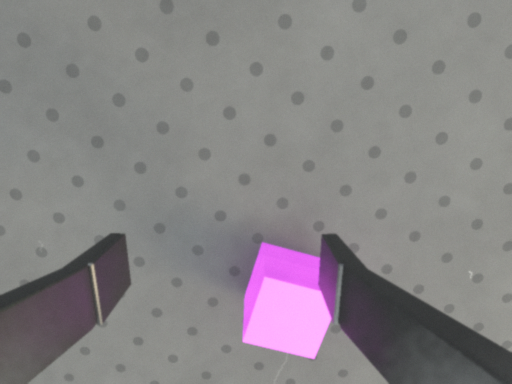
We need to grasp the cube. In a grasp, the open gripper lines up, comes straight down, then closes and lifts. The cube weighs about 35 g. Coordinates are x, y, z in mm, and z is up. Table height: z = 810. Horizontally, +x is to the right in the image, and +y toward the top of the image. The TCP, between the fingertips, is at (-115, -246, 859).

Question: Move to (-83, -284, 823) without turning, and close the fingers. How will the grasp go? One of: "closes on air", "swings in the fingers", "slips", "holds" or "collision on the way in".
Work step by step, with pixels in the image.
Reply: Open fingertips: (229, 292) and (361, 292)
Their height above the table: 13 mm
Way in: clear.
The fingers overlap it by 21 mm from their tips.
Width at the pads: 37 mm
Once gripped, the pads press on it head-on.
Weight: about 35 g
Center of mass: (286, 296), 1 mm horizontally from the middle of where it's gripped
The pads can hold that.
Answer: holds
